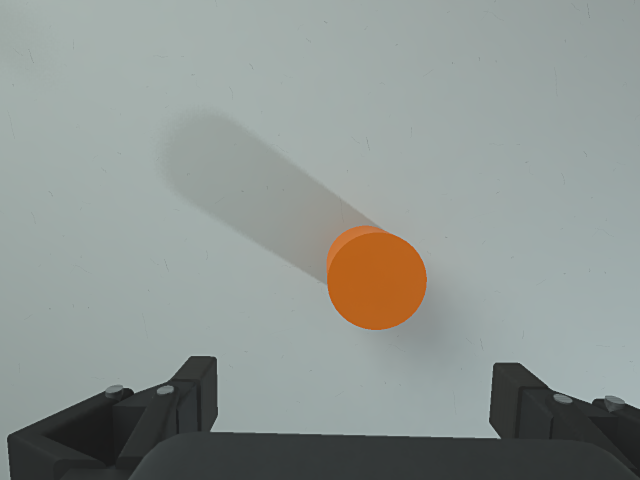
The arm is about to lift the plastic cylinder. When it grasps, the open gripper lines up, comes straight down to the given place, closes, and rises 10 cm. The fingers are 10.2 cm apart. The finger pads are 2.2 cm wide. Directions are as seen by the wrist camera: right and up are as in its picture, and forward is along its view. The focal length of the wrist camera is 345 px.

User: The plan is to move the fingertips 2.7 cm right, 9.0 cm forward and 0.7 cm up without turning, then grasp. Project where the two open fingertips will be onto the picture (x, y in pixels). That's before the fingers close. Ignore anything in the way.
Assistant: (301, 316) and (462, 320)

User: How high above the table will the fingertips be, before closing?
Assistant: 2.4 cm

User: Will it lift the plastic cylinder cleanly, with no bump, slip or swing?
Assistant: No.
